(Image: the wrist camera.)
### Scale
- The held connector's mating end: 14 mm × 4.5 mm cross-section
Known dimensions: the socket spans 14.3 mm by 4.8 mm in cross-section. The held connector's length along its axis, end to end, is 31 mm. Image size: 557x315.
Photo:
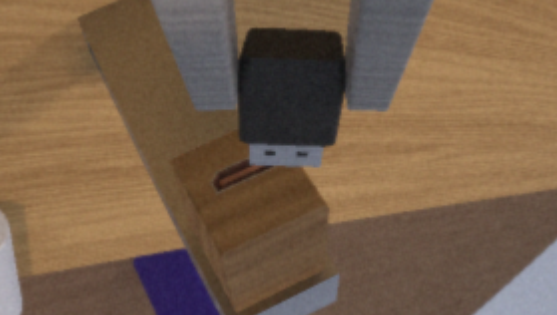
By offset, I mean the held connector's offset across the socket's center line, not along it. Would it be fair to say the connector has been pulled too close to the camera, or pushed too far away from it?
pulled
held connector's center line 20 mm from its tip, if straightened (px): [282, 92]
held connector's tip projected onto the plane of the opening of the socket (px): [286, 203]
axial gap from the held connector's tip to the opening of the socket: 18 mm
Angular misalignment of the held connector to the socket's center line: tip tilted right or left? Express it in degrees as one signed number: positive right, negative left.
-4
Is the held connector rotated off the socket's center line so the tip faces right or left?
left
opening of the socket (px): [241, 171]
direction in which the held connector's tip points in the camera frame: [-0.05, 0.44, 0.90]
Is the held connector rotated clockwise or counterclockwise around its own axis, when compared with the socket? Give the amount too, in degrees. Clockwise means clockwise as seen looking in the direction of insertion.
28 deg clockwise
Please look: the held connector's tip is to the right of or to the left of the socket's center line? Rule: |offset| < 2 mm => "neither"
right
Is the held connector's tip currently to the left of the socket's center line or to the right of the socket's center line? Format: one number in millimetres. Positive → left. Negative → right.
-10
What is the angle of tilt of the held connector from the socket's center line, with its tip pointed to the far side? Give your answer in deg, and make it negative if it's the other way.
-2
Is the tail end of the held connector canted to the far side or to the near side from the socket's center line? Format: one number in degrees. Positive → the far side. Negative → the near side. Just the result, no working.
+2
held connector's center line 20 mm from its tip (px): [290, 89]
